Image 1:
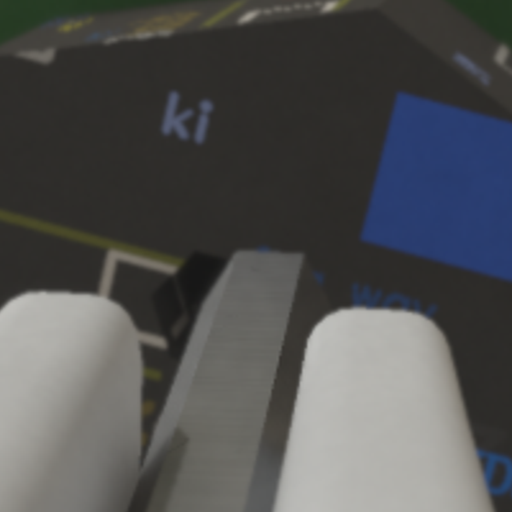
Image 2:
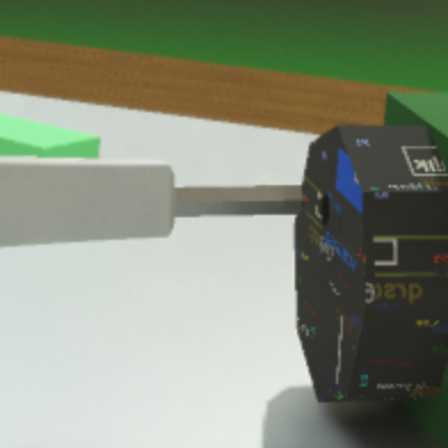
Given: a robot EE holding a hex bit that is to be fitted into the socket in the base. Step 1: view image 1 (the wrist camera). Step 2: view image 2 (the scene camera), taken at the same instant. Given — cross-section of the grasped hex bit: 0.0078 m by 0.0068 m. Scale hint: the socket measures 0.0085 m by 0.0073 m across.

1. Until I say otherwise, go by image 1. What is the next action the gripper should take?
Tilt the hex bit's back end 5 deg left, pivoting on its tip. Roll it 11 deg clockwise, as seen from its back end. Shift the hex bit 4.8 mm left and 2.4 mm down in the image. Then guide it straight in.
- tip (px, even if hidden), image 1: x=269, y=304
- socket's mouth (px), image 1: x=214, y=313
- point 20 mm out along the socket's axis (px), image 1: x=149, y=399
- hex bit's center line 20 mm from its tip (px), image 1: x=242, y=404
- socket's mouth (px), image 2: x=325, y=209
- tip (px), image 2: x=299, y=199
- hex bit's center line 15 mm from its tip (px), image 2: x=238, y=200
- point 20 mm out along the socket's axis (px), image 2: x=242, y=209
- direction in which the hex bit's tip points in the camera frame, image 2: [0.94, 0.01, 0.33]
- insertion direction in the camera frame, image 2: [0.97, 0.03, 0.24]
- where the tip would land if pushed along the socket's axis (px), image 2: x=330, y=199
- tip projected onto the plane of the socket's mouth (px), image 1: x=287, y=277

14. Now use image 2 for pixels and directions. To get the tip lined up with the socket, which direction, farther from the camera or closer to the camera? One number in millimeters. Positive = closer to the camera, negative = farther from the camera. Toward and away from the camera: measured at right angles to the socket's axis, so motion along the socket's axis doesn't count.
-4.8

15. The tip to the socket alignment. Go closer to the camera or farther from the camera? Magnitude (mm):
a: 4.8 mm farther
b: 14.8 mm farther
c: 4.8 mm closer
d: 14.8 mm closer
a

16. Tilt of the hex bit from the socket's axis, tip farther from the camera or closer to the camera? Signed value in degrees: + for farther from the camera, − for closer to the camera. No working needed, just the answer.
5

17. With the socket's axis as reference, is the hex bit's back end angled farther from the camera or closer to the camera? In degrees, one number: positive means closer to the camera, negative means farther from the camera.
5
